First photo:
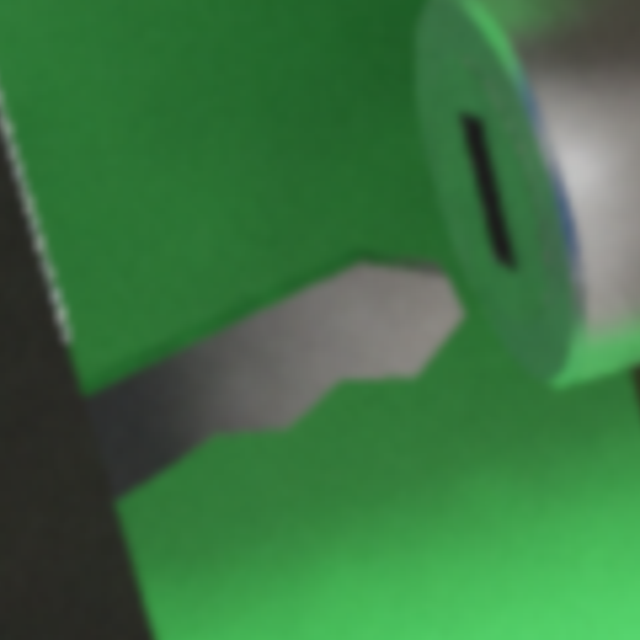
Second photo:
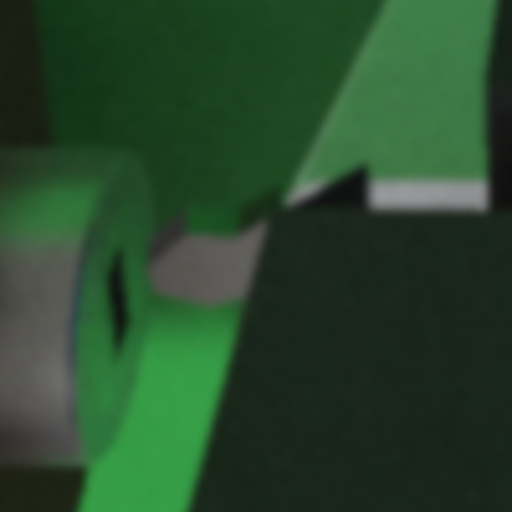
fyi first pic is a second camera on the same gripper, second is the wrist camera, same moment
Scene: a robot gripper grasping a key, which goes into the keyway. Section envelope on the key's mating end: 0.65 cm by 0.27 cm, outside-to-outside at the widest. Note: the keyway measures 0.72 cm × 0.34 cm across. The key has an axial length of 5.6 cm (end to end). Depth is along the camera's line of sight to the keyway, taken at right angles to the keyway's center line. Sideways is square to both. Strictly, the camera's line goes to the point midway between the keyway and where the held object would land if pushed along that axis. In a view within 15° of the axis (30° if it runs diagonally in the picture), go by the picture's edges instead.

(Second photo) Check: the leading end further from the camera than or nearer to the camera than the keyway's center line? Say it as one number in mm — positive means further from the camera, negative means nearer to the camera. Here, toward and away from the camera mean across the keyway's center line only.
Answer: -2.9

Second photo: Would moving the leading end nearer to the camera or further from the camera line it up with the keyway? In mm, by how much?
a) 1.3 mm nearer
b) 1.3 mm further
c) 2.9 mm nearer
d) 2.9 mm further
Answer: d

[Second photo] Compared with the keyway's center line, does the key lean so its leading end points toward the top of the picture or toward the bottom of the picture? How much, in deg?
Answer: 15° down

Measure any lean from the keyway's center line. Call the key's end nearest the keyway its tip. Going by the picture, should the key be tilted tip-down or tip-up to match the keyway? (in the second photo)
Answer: tip-up

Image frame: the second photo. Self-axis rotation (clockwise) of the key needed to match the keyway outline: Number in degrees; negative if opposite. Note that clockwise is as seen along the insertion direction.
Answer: -2

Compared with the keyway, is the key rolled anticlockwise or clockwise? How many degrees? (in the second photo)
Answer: 2° clockwise
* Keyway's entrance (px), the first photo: [489, 191]
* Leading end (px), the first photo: [450, 288]
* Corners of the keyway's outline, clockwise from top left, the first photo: [458, 110], [482, 116], [520, 273], [495, 261]
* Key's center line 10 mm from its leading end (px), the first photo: [246, 383]
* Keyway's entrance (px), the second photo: [117, 302]
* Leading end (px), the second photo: [152, 265]
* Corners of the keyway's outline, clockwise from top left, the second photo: [119, 240], [129, 323], [115, 366], [104, 281]
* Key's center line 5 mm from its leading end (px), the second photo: [228, 243]
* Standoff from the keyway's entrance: 2.8 mm
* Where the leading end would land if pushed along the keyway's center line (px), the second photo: [110, 265]
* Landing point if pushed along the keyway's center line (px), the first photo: [510, 269]

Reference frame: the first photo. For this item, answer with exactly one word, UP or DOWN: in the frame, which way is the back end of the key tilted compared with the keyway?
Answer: DOWN
